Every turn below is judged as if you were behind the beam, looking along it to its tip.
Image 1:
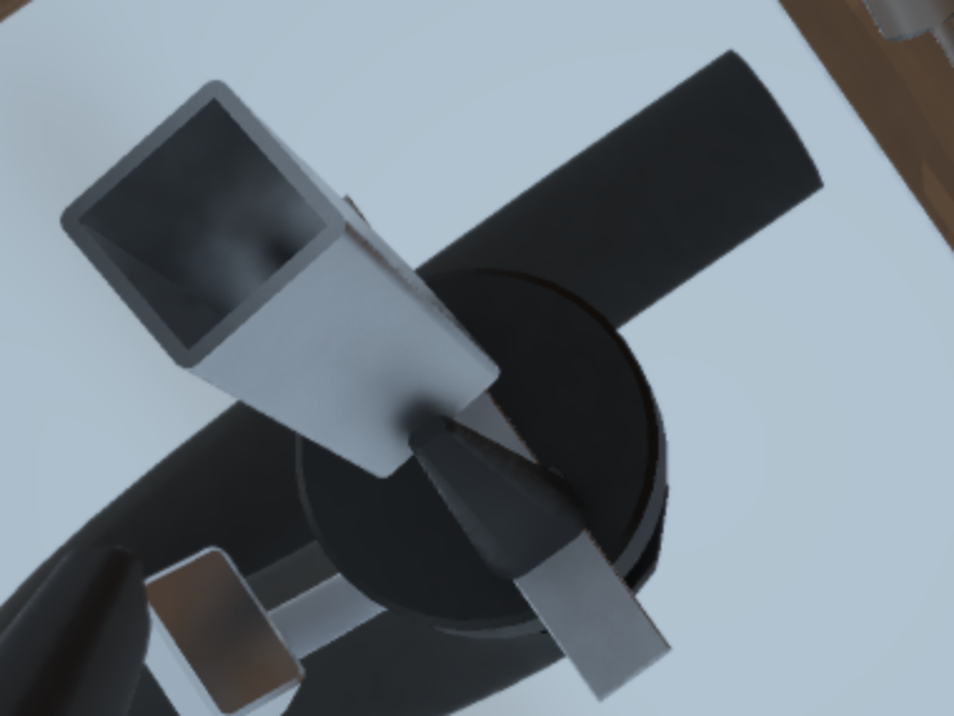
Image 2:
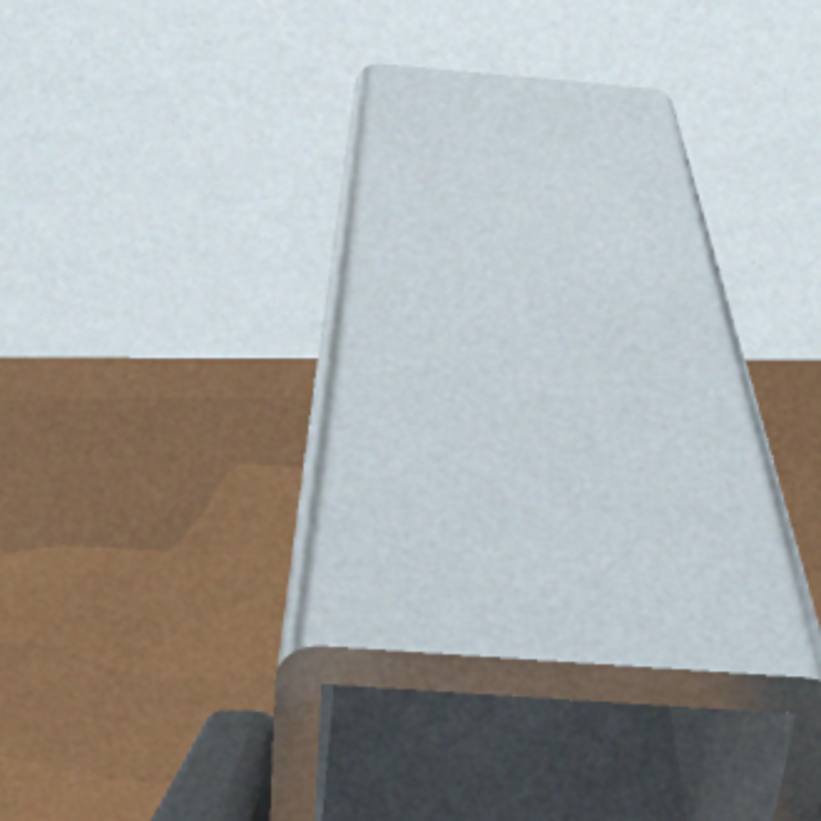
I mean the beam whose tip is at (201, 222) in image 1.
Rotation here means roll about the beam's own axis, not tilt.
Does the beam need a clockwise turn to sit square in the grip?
No
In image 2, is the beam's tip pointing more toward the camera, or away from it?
Away
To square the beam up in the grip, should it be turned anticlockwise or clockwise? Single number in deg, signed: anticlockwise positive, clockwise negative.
6
